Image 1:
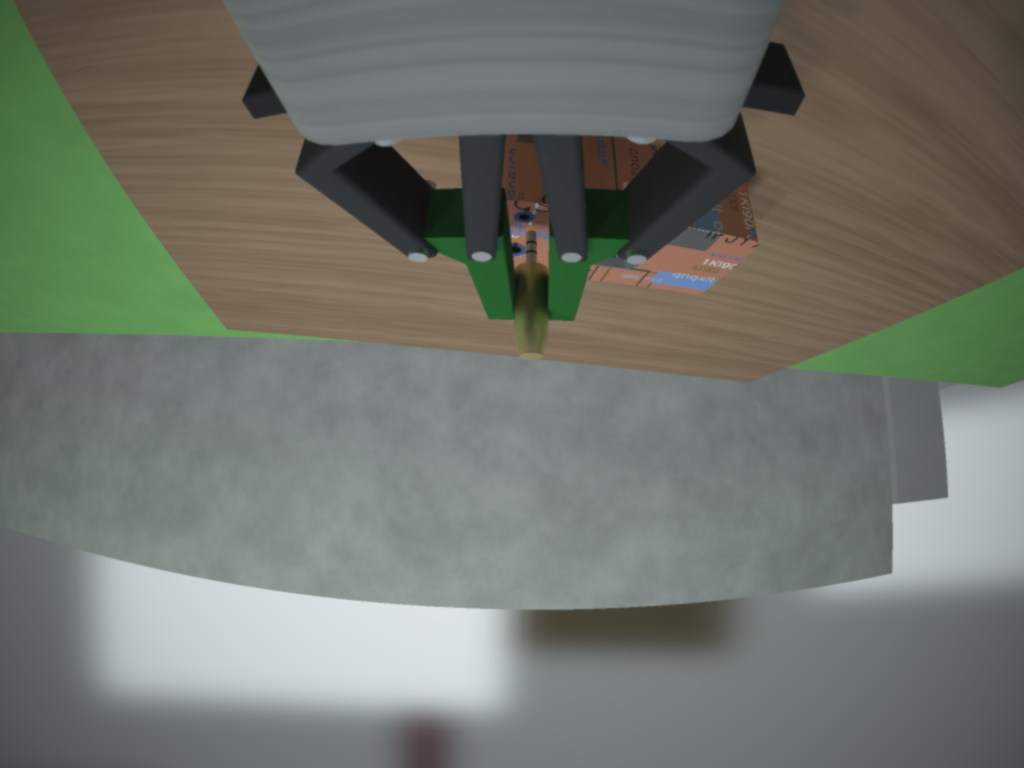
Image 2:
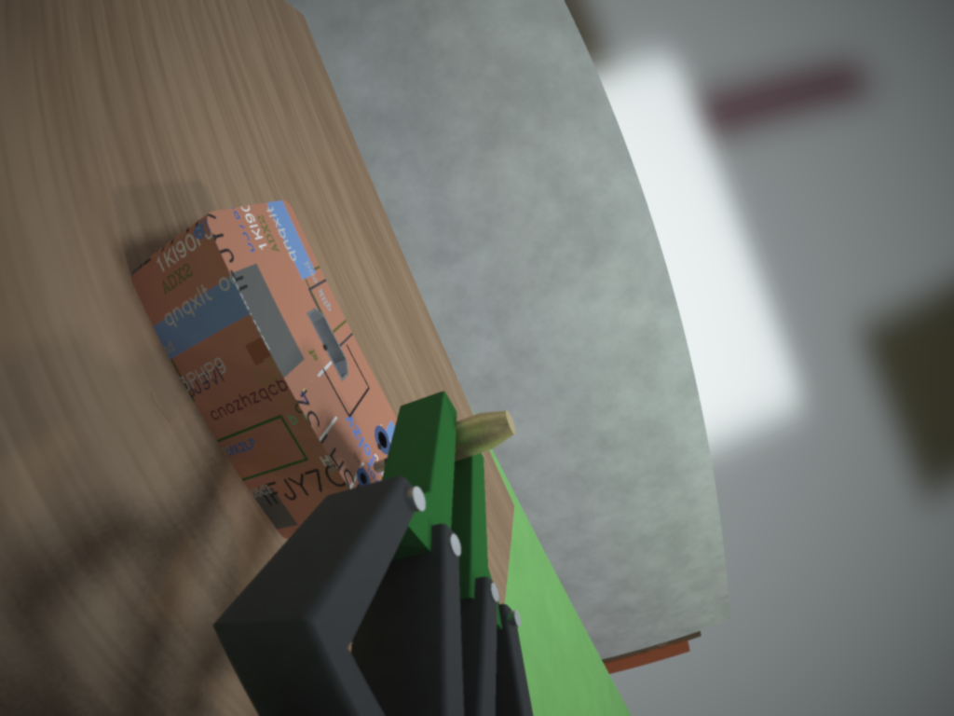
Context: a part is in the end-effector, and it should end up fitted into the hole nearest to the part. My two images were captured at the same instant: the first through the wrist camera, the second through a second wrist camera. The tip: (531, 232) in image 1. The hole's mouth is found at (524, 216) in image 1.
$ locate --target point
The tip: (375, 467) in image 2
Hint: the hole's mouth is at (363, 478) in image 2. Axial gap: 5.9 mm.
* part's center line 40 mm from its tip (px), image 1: (531, 346)
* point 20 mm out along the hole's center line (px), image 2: (421, 461)
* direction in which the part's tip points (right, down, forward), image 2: [-0.91, 0.35, 0.22]
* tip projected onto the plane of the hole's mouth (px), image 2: (359, 472)
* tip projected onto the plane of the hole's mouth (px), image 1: (531, 217)
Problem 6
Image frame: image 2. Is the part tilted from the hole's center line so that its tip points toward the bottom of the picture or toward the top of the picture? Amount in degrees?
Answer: down, 1°
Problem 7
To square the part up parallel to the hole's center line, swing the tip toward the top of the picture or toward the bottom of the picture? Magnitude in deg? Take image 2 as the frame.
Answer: up, 1°
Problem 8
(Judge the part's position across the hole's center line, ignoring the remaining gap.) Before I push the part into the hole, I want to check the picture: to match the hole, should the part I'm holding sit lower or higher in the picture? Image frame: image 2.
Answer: lower
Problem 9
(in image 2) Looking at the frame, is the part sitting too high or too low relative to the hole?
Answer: Too high
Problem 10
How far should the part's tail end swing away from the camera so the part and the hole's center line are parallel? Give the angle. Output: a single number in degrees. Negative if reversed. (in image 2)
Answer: 1
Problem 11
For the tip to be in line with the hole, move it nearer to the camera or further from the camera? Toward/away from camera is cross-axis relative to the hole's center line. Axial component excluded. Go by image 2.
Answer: further
